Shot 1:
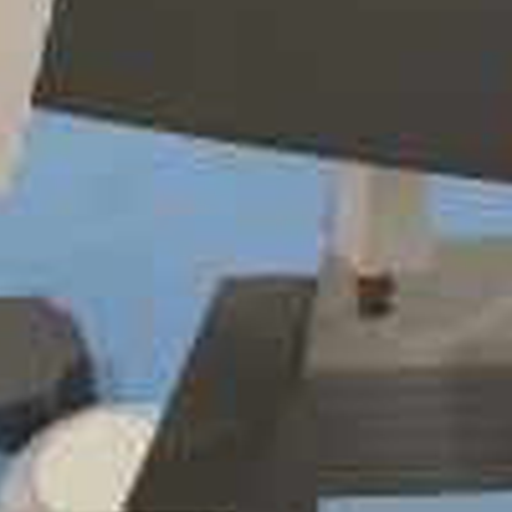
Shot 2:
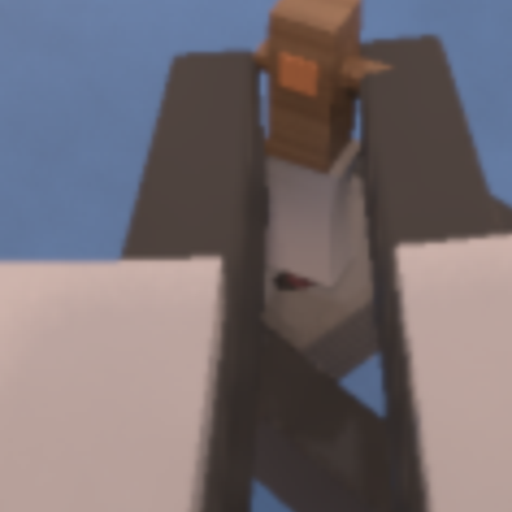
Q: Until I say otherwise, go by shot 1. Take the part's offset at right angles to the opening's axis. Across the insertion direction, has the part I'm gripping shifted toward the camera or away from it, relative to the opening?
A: It has shifted toward the camera.

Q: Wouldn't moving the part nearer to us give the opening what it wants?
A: No

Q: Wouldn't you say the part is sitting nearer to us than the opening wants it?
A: Yes

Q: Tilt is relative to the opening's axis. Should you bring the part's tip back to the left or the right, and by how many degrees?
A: The right, 6°

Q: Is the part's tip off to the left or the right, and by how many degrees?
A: The left, 6°
